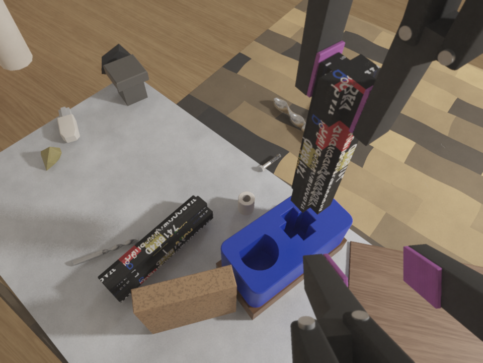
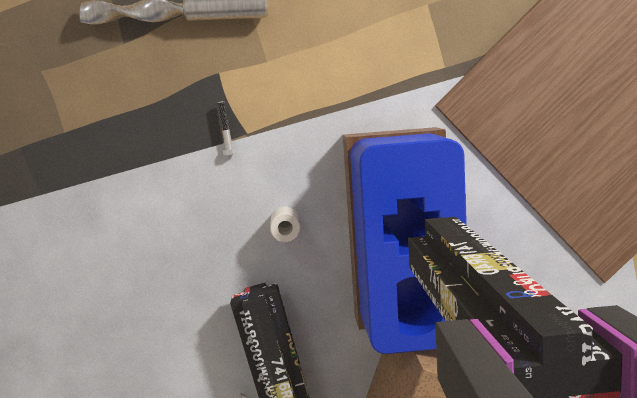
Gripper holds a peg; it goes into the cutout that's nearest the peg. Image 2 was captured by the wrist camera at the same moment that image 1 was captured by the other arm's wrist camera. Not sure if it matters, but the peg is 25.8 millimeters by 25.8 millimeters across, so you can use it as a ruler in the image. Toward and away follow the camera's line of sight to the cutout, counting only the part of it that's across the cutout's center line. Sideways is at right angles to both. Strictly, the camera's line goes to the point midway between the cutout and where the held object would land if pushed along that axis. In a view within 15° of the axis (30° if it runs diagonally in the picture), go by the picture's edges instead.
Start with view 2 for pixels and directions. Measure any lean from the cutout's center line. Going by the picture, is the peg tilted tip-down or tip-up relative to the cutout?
tip-up
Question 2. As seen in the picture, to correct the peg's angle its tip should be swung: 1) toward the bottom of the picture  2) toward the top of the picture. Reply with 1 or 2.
1
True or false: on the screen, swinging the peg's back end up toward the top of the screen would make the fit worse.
False
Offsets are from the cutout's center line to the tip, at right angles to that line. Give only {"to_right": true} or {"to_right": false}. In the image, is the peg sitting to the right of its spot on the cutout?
{"to_right": true}
